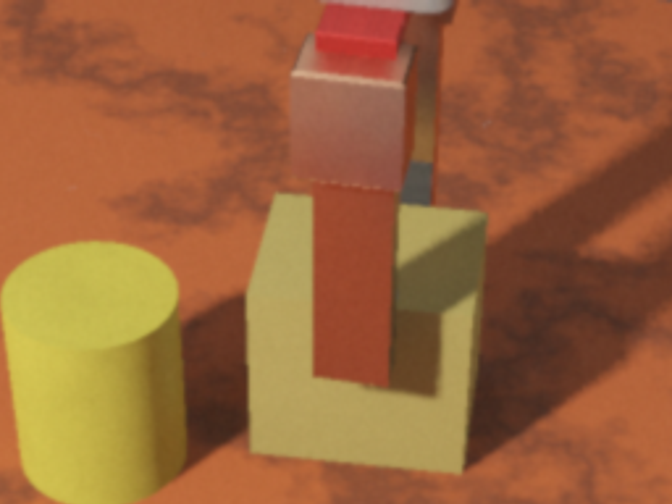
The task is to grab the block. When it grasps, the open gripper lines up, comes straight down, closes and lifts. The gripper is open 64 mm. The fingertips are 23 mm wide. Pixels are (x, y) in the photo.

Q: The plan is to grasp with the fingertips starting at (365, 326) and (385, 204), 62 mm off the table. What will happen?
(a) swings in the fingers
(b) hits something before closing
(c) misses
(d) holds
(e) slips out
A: d
